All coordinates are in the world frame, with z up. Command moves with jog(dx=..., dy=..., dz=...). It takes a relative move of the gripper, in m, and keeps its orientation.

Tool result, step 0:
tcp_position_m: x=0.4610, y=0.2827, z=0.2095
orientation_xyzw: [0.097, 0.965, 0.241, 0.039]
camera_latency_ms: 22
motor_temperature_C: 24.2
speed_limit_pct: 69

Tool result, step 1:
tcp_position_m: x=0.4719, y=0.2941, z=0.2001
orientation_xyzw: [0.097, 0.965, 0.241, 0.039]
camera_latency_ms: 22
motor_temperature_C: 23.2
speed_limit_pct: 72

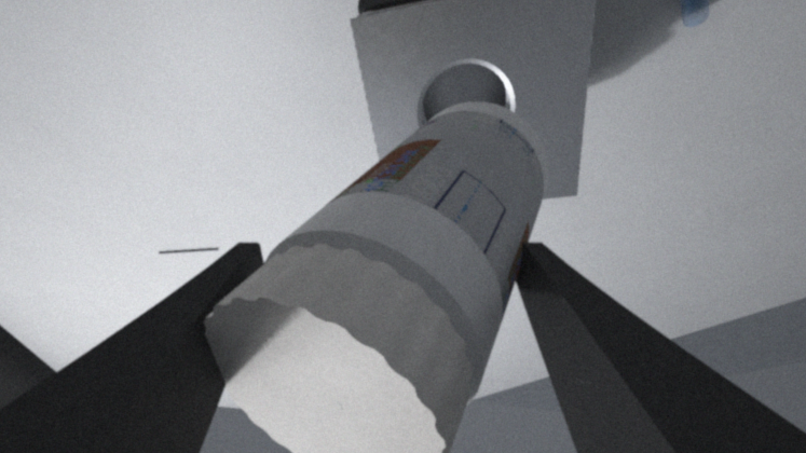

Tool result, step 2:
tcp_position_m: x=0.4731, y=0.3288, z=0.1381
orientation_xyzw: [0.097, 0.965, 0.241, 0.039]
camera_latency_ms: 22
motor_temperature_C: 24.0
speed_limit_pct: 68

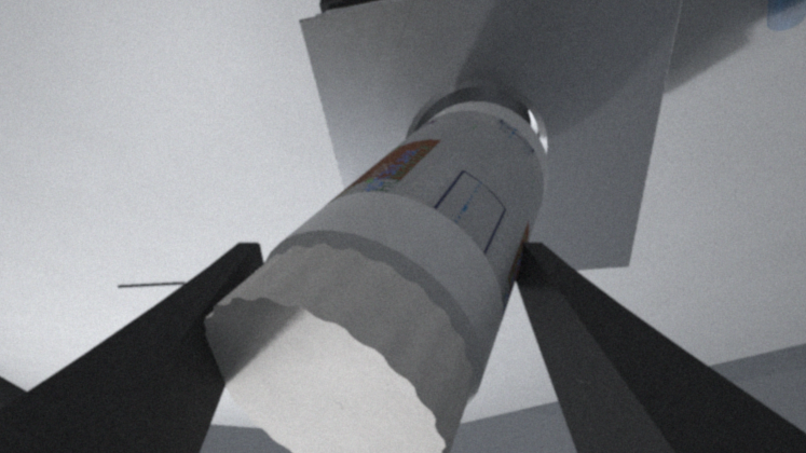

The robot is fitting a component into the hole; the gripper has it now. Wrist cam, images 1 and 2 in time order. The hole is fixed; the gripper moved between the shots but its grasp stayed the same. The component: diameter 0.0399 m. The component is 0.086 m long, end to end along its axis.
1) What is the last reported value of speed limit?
68%
